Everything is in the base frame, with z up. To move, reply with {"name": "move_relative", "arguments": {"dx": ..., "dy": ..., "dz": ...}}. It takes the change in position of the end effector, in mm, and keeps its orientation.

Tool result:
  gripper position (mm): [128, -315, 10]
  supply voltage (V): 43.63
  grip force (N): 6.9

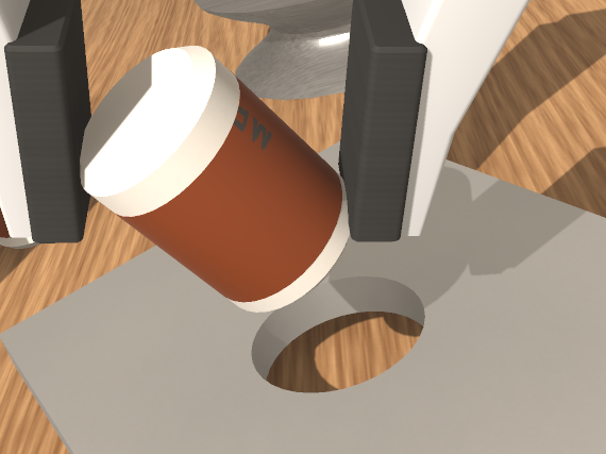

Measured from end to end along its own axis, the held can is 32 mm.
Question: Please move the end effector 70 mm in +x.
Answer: {"name": "move_relative", "arguments": {"dx": 70, "dy": 0, "dz": 0}}
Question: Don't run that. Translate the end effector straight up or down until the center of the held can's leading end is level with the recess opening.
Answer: {"name": "move_relative", "arguments": {"dx": 0, "dy": 0, "dz": -23}}
